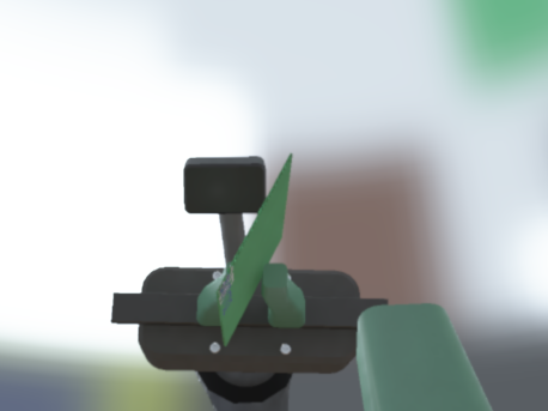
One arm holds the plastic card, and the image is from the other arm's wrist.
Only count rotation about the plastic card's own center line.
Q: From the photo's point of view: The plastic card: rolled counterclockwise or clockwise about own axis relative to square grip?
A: Clockwise
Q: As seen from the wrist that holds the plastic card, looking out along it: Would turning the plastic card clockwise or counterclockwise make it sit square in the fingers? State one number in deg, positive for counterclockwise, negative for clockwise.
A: -26
